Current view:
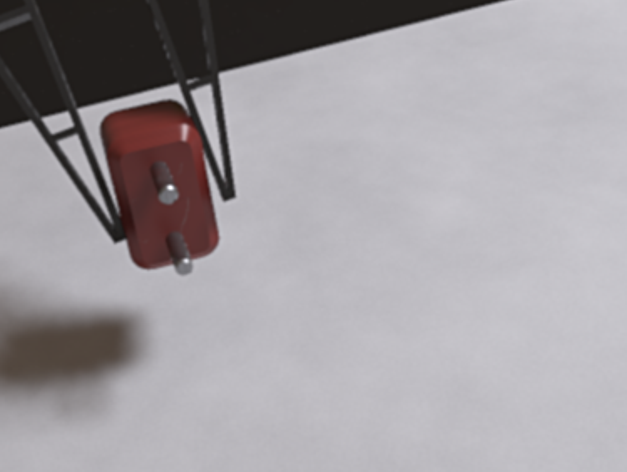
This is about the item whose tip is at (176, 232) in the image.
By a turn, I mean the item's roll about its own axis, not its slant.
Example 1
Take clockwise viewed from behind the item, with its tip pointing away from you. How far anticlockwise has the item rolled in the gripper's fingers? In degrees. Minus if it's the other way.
+8

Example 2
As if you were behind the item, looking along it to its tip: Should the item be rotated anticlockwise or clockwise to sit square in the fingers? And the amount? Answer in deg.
clockwise, 8 degrees

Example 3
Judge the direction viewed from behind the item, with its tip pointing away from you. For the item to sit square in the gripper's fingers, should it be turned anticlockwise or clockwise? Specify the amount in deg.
clockwise, 8 degrees

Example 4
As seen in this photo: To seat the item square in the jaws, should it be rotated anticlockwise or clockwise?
anticlockwise
